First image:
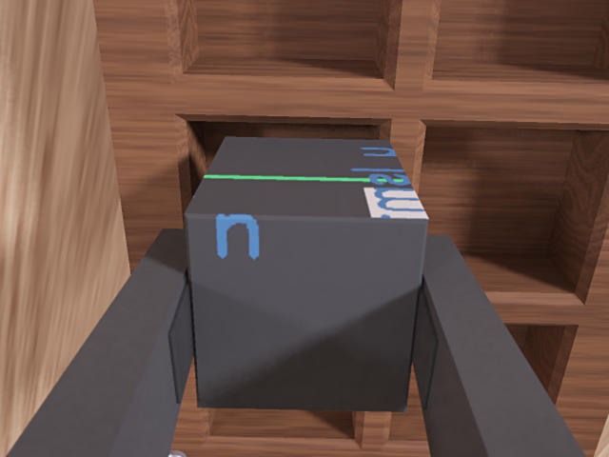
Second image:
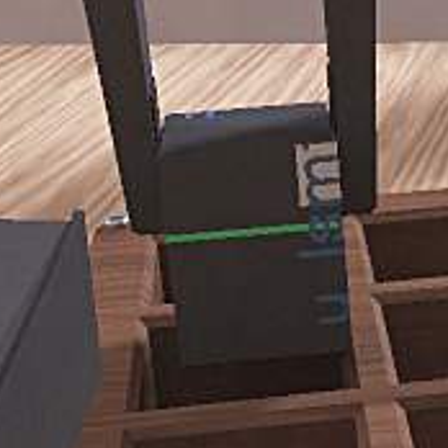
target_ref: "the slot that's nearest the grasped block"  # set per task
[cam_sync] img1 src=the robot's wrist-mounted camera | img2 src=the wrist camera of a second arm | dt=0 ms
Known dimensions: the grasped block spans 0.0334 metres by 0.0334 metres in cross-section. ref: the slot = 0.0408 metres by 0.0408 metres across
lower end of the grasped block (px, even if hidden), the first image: (305, 213)
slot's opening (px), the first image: (282, 214)
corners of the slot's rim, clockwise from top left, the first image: (184, 123), (381, 127), (367, 293), (196, 289)
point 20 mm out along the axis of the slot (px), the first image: (277, 259)
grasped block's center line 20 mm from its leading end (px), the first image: (304, 253)
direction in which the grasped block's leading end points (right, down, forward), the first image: [0.01, -0.40, 0.92]
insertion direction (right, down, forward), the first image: [0.01, -0.46, 0.89]
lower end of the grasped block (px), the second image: (266, 330)
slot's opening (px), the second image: (242, 350)
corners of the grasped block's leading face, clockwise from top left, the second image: (188, 311), (340, 296), (350, 351), (184, 368)
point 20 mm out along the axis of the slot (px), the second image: (233, 260)
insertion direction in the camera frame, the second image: [0.05, 0.93, 0.36]
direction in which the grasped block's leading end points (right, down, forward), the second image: [0.05, 0.95, 0.30]
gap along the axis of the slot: 3.1 mm
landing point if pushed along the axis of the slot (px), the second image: (267, 344)
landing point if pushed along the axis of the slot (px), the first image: (305, 207)

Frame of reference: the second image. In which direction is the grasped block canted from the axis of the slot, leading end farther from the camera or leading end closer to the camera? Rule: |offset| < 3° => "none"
closer

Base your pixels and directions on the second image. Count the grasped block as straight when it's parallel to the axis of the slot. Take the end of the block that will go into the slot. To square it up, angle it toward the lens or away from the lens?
Away from the lens

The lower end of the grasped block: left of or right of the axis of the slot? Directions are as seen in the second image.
right

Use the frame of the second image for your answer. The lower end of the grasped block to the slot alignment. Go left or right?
left

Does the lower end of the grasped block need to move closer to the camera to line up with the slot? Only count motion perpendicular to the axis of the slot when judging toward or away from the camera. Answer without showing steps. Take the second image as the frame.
yes

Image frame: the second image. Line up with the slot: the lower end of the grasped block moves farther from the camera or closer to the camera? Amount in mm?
1.8 mm closer
